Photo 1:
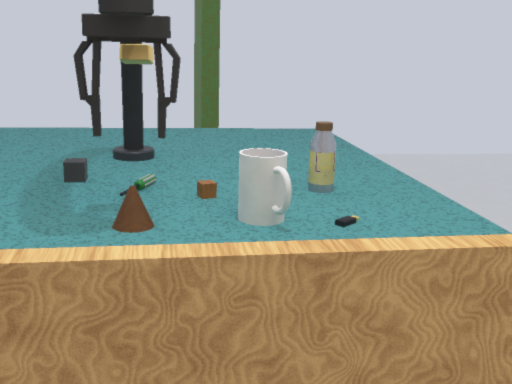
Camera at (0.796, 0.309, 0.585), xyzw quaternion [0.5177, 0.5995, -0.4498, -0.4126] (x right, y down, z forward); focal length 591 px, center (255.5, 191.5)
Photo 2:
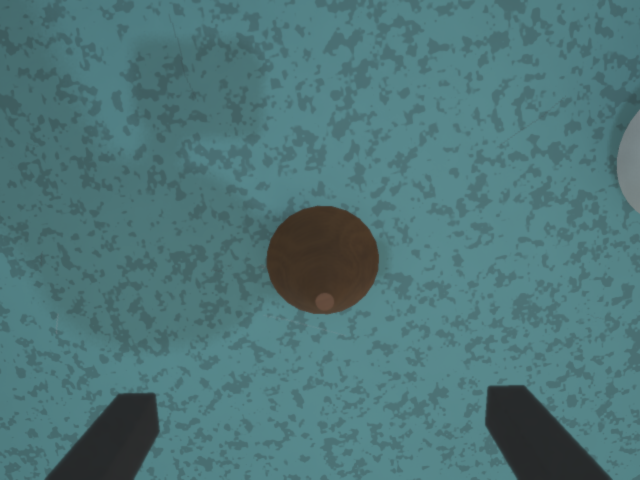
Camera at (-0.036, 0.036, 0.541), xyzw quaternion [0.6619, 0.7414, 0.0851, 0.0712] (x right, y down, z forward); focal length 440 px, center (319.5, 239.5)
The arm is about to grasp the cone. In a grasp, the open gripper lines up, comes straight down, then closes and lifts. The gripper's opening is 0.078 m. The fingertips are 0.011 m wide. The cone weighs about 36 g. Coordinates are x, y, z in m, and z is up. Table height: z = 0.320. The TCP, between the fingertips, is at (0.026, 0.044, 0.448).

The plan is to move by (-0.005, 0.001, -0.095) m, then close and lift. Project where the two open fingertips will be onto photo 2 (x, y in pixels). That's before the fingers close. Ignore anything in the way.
(235, 275) and (410, 272)

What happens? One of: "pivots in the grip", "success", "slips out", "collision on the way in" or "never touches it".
success

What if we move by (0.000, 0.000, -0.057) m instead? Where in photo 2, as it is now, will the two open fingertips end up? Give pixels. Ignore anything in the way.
(212, 318) and (427, 314)

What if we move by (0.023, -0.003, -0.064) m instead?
(205, 365) and (405, 361)

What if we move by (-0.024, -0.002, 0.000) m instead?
(154, 319) and (499, 312)

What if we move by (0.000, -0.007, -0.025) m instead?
(164, 360) and (432, 354)
